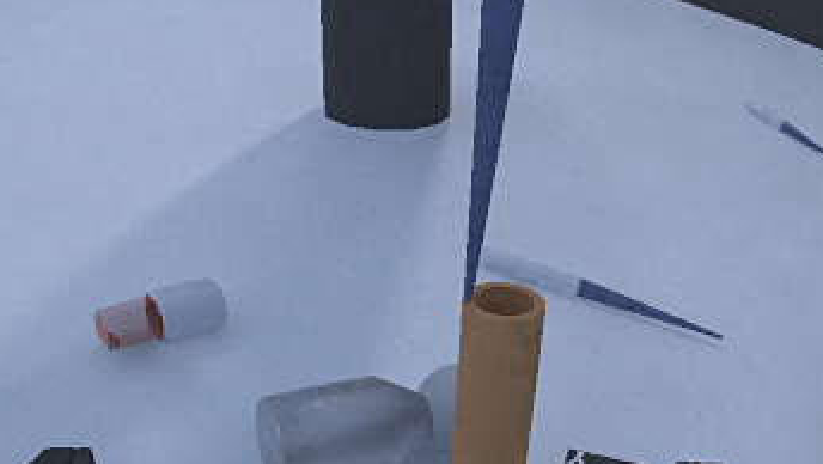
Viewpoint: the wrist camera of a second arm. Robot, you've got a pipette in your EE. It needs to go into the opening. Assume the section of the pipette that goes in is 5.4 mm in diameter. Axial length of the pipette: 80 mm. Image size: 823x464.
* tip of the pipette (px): [467, 300]
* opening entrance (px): [504, 300]
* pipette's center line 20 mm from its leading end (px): [487, 137]
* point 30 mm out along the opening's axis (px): [523, 54]
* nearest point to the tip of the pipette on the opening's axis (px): [504, 299]
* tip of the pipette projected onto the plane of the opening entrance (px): [467, 302]
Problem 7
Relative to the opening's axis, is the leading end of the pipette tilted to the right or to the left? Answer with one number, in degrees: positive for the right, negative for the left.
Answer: -3
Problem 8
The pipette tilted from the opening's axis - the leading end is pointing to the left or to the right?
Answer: left
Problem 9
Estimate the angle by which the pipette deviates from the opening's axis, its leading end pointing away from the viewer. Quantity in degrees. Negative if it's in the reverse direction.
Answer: -4
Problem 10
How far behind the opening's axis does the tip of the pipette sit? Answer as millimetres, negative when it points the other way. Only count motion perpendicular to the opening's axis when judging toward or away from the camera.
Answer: -1.1
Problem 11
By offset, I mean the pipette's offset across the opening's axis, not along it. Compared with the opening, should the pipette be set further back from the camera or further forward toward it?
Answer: Further back
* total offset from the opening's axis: 4.4 mm
